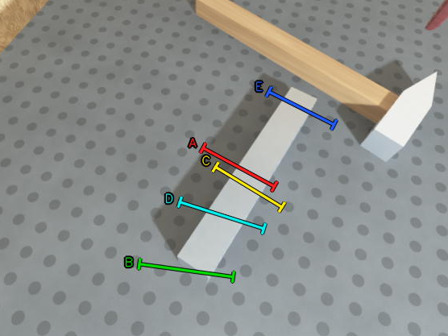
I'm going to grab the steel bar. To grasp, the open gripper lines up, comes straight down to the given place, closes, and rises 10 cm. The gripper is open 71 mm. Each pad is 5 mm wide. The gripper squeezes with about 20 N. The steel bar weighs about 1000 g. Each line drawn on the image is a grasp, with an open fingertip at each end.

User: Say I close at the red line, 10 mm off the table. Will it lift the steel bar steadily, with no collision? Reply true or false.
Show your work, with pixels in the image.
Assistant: Open fingertips: [202, 148] and [274, 186]
Way in: clear.
The fingers overlap it by 16 mm from their tips.
Width at the pads: 26 mm
Once gripped, the pads press on it head-on.
Weight: about 1000 g
Center of mass: [254, 173], 0 mm horizontally from the middle of where it's gripped
The pads can hold that.
Answer: true
